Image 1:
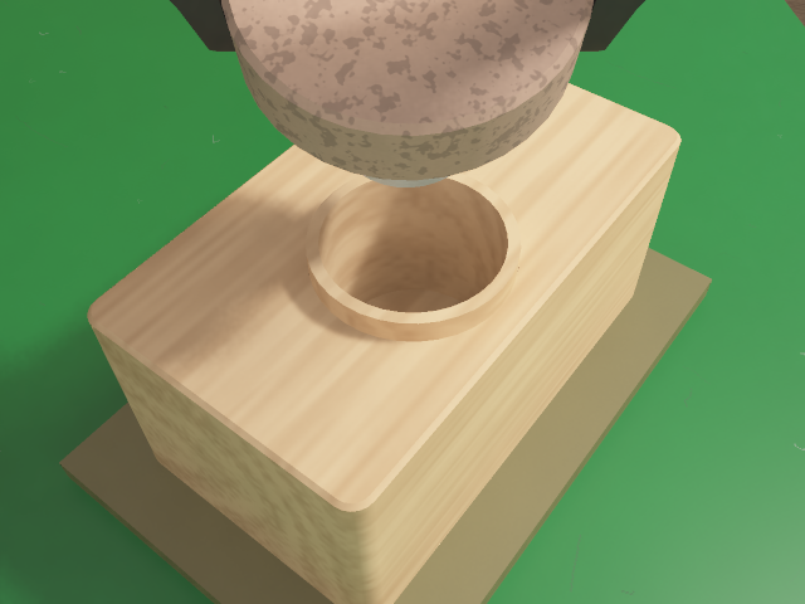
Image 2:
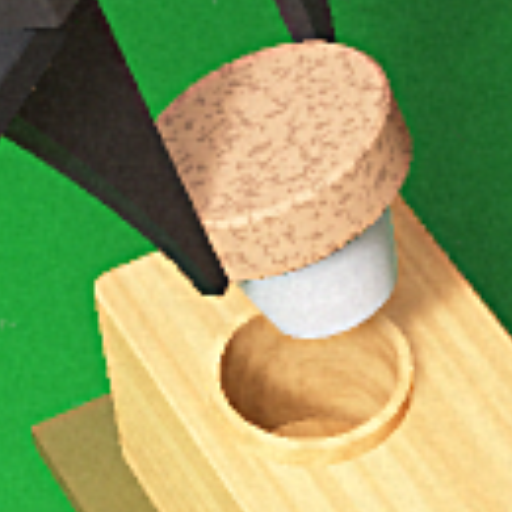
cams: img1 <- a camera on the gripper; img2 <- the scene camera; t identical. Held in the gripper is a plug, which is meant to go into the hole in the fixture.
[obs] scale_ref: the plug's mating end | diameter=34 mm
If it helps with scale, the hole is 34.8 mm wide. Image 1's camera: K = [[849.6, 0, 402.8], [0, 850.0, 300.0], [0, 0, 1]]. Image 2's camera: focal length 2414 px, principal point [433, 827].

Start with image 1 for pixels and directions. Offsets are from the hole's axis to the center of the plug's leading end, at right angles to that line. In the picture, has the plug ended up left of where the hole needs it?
Yes

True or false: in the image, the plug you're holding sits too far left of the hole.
True

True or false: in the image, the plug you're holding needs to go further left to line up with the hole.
False

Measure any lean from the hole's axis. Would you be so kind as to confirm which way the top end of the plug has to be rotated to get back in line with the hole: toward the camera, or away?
Away

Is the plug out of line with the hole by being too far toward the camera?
No

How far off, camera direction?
5.4 mm too far from the camera.

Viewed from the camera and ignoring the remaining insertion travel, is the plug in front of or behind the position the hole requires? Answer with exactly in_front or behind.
behind
